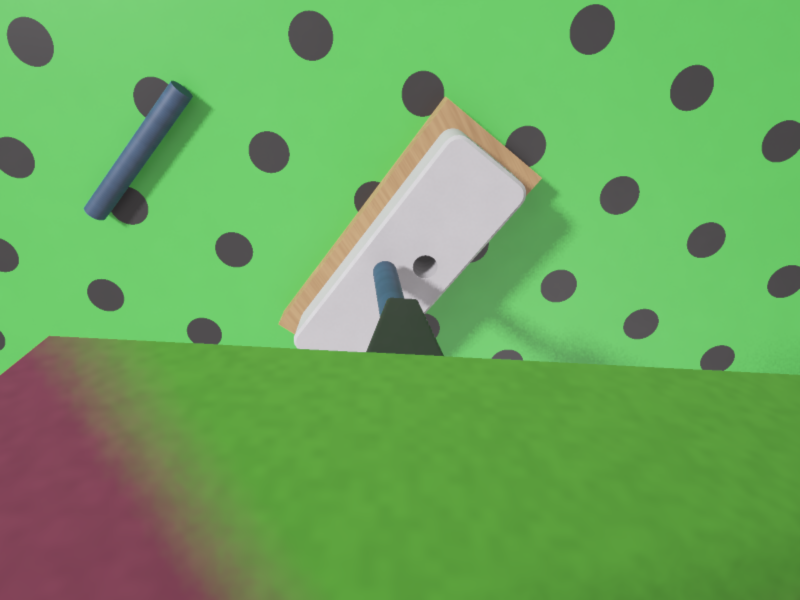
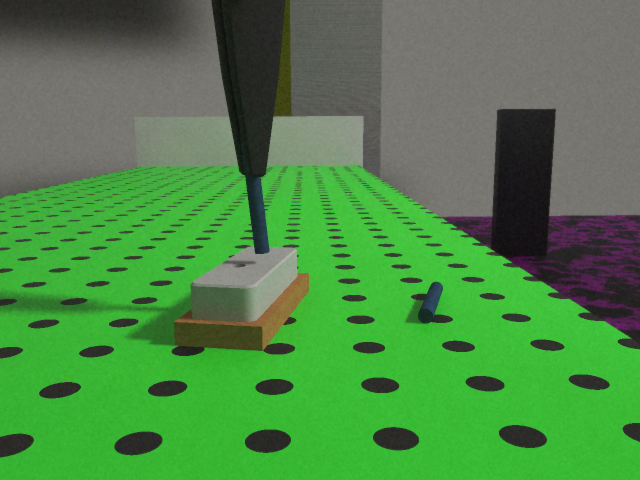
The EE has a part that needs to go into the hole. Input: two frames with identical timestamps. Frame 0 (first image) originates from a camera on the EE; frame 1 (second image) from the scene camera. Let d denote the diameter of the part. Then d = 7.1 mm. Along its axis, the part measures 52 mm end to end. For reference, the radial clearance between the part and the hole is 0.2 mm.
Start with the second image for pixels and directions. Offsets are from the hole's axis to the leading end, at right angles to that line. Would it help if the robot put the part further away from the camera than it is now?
No
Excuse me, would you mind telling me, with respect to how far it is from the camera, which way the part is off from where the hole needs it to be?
Too far from the camera
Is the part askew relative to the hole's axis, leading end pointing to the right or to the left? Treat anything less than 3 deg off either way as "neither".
right
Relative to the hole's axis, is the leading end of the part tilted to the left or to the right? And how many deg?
6 deg right
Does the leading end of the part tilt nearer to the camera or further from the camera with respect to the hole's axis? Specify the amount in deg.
1 deg further
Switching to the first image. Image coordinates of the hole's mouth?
[425, 266]
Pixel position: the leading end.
[384, 272]
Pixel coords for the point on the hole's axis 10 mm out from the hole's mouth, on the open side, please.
[427, 280]
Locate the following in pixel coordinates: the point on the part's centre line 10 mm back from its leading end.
[387, 286]
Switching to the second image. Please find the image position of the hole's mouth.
[238, 265]
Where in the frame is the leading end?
[262, 252]
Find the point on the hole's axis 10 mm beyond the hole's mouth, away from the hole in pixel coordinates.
[237, 244]
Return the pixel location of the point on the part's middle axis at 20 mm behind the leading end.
[257, 211]
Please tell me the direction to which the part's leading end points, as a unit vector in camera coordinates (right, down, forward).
[0.10, 0.97, 0.21]
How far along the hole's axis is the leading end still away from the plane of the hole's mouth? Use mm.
5.3 mm
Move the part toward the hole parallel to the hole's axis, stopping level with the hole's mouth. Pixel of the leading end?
[262, 263]
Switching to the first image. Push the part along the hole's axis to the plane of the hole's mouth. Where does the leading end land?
[385, 265]
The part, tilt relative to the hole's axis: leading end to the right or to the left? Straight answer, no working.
left
